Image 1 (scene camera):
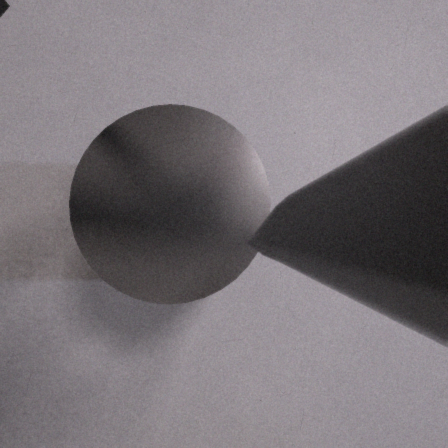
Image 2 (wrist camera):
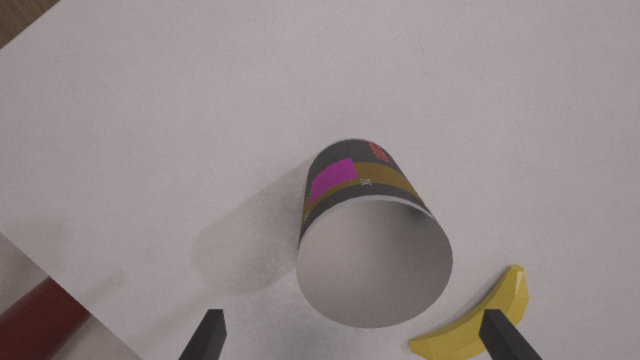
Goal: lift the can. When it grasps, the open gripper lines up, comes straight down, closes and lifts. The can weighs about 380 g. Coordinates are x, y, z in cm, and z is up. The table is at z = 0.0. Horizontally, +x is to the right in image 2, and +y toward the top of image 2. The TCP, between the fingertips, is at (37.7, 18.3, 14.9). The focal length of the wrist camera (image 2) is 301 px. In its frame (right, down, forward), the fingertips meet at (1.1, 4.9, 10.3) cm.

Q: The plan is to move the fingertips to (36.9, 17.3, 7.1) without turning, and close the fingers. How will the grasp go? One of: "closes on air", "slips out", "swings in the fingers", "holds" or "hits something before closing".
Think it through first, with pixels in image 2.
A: Open fingertips: (253, 228) and (400, 228)
Their height above the table: 7.1 cm
Way in: a finger hits the can at (422, 261).
Answer: hits something before closing

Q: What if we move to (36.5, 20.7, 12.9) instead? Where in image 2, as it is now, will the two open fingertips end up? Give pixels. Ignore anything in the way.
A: (201, 231) and (437, 230)

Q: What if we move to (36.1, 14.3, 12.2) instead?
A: (219, 340) and (404, 340)

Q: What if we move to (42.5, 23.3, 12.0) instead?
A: (361, 158) and (601, 156)

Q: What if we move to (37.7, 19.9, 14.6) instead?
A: (221, 279) and (487, 278)

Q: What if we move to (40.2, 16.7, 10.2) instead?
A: (306, 272) and (480, 272)

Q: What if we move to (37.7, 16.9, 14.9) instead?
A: (229, 351) and (473, 352)
